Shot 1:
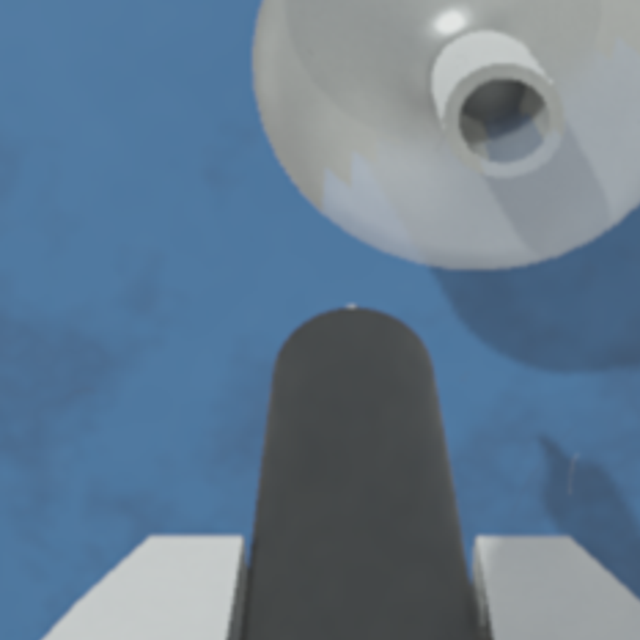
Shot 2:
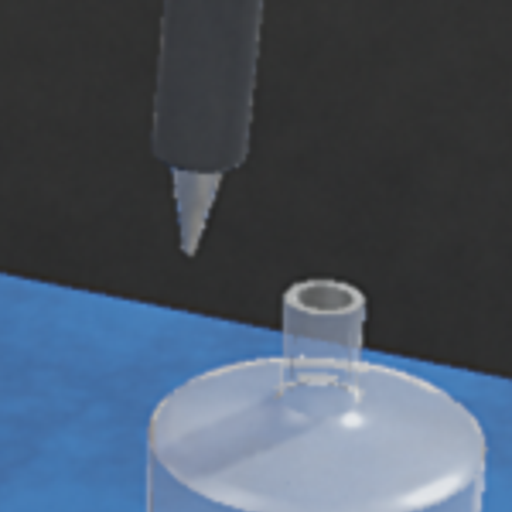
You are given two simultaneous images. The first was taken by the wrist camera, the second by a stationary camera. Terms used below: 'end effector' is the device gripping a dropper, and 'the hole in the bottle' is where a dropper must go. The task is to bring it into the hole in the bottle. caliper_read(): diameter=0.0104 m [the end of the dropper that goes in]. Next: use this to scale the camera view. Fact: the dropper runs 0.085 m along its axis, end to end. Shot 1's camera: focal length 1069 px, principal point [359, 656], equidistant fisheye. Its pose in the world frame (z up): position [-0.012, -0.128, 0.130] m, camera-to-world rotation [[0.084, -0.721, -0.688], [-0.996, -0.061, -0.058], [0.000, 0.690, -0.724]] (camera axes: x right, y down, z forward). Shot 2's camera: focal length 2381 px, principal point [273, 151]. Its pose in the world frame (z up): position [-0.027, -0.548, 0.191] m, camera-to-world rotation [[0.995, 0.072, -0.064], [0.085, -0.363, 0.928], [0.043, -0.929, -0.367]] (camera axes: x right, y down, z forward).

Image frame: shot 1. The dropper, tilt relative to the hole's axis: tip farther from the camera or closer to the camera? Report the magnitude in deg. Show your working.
Tip at [352, 312]
50 mm back along its center line: [356, 525]
If it were straight, that would be at [348, 552]
The difference has a component of 24.9 px closer to the camera
At about 9.07 px/mm, that's 24.9 / 9.07 = 2.7 mm
Its tail end leans asin(2.7 / 50) = 3° that way, so its tip points farther from the camera
So: farther, 3°
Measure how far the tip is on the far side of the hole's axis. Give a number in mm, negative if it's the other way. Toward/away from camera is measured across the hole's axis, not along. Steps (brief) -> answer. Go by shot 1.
Shot 1: tip at [352, 312], hole at [504, 120]
Shot 2: tip at [189, 251], hole at [324, 297]
Let g be the gap along the axis, d the offset away from shot 1's camera, and s the offset to the right in shot 1
s ≈ -22.0 mm
In shot 1 it looks 14.3 mm out along the axis: 0.28 g + 0.92 d + 0.28 s = 14.3
In shot 2 it looks 7.3 mm out along the axis: 0.91 g - 0.09 d - 0.41 s = 7.3
Solving: g = 0.3 mm, d = 22.1 mm
So: +22.1
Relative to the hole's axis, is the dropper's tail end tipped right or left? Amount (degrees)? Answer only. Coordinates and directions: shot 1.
right, 1°
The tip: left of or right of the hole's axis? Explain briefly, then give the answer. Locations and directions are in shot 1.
Tip at [352, 312], hole at [504, 120]
Gap along the axis ≈ 0.2 mm
Pushed straight in, it lands at [352, 311]
Its miss has a component of 180.6 px left
Scale that way ≈ 8.21 px/mm
Offset = 180.6 / 8.21 = 22.0 mm
So: left
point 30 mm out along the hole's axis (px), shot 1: [542, 203]
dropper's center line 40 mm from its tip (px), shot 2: [208, 57]
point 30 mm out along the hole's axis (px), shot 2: [333, 147]
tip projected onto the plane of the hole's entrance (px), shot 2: [189, 252]
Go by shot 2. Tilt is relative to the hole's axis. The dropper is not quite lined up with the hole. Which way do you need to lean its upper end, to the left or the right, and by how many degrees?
To the left, 3°
